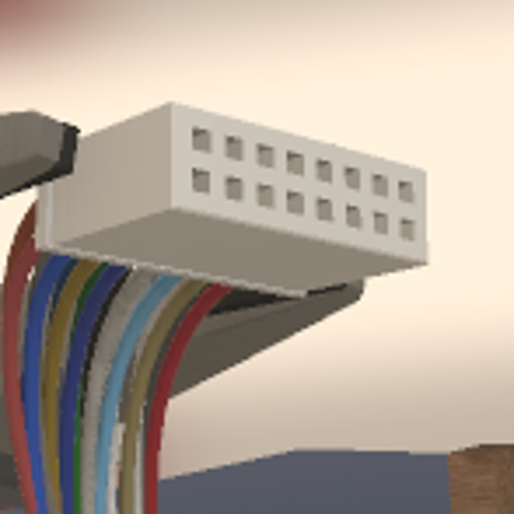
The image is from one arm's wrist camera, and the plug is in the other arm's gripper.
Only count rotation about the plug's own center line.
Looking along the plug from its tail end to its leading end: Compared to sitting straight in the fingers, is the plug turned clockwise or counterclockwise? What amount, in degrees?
9° clockwise
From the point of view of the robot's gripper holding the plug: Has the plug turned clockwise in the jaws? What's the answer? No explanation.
Yes
